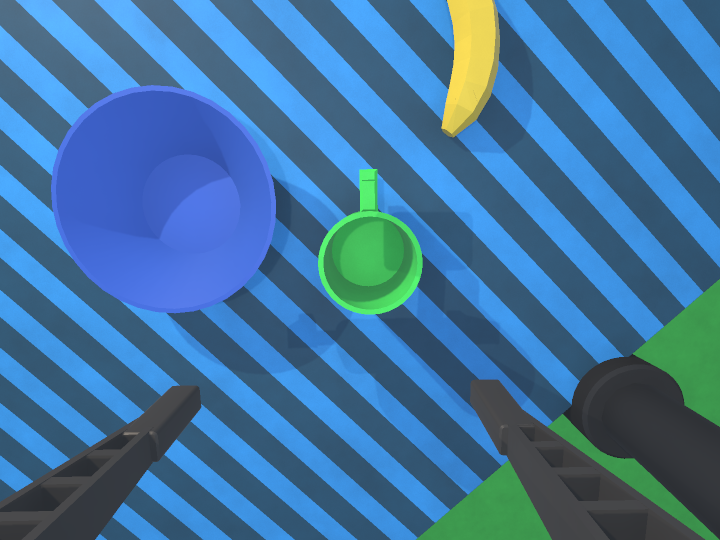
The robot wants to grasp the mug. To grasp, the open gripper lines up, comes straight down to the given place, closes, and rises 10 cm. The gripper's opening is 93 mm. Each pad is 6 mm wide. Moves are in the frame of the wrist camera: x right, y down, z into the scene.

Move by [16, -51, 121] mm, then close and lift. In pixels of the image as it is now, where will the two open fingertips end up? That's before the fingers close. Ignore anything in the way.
[301, 258] and [441, 255]

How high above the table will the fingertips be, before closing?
79 mm

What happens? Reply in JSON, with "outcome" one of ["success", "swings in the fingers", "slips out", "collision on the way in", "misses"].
{"outcome": "success"}

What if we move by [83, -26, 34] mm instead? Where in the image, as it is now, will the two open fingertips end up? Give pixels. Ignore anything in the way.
[424, 312] and [638, 307]

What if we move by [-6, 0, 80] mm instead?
[249, 349] and [417, 345]
